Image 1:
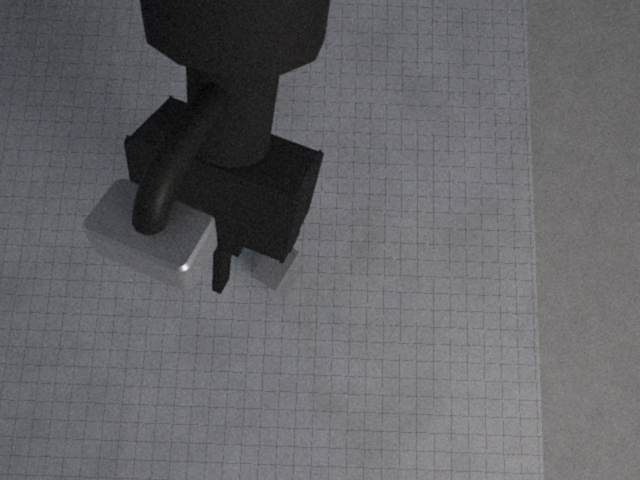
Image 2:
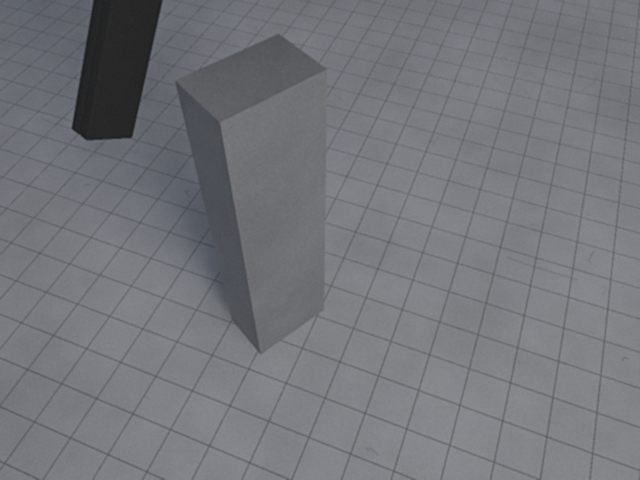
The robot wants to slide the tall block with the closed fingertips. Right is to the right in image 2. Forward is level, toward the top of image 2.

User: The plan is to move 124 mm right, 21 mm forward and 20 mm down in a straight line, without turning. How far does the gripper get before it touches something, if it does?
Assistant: About 30 mm
